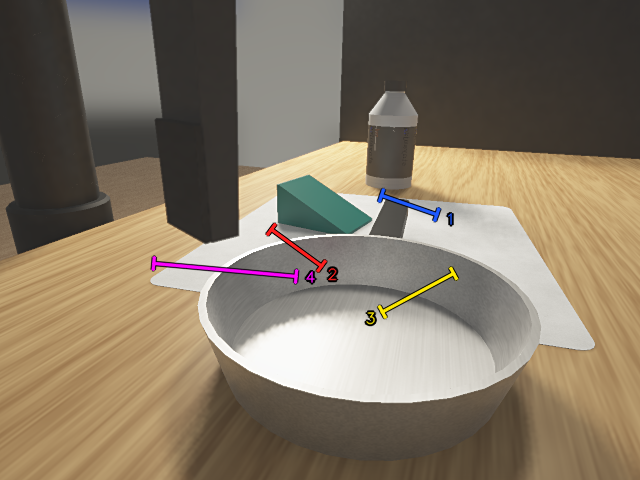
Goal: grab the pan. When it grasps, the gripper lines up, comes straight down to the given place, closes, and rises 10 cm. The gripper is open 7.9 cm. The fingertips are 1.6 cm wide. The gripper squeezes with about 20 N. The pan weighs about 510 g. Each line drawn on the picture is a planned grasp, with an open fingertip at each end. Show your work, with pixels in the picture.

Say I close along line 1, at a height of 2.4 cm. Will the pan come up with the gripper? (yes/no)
Open fingertips: (381, 195) and (436, 214)
Way in: clear.
Between the pads: nothing. They close 0.1 cm to the side of it.
Answer: no
